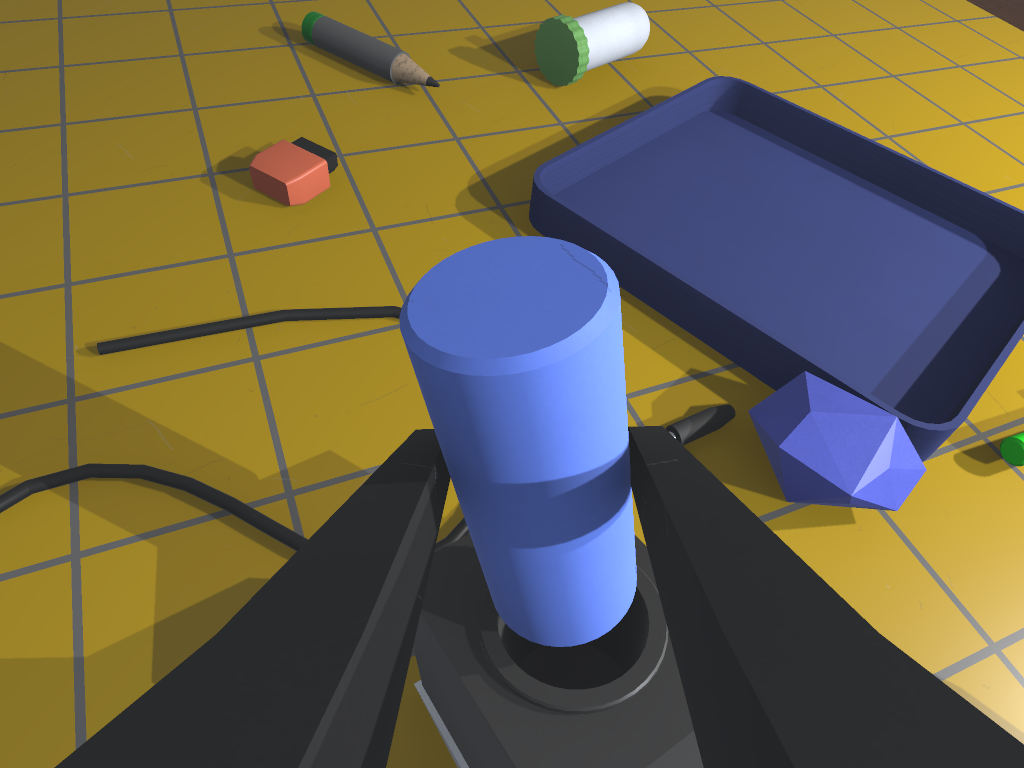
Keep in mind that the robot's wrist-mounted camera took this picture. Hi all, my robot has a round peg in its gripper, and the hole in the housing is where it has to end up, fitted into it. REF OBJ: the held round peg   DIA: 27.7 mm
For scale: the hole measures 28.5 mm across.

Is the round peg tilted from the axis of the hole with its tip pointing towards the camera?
no
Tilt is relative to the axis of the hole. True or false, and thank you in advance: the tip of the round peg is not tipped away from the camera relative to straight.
False
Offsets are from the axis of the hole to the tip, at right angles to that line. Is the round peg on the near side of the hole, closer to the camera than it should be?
No
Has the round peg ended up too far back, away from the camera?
Yes
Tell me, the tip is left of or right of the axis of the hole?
left
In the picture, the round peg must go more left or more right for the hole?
More right
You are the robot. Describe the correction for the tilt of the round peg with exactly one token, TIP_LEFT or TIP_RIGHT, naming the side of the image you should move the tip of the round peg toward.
TIP_LEFT
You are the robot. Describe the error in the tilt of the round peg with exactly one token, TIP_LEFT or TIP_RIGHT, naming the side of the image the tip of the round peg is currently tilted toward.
TIP_RIGHT
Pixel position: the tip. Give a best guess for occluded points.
(563, 579)
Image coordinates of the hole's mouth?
(572, 615)
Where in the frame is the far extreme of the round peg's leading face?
(564, 524)
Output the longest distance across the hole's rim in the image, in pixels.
152
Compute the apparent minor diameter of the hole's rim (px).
134
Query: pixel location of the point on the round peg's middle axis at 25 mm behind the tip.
(547, 500)
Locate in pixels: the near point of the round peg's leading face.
(561, 643)
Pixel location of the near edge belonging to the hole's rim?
(571, 689)
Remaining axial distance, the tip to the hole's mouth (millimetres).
4.6 mm
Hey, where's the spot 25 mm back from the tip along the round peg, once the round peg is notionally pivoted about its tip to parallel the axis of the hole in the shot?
(564, 491)
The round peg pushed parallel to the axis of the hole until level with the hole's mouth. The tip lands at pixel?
(562, 593)
